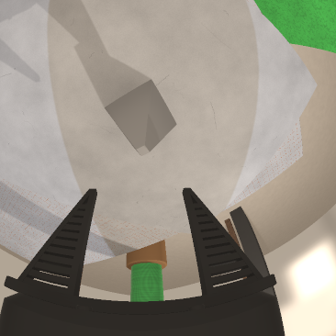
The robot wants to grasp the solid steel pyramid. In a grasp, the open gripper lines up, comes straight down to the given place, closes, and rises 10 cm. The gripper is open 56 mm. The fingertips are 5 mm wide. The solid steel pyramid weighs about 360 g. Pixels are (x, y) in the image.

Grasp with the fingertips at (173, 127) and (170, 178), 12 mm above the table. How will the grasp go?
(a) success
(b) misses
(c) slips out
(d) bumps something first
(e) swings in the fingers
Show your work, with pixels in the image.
Way in: a finger hits the solid steel pyramid at (171, 129).
Answer: d
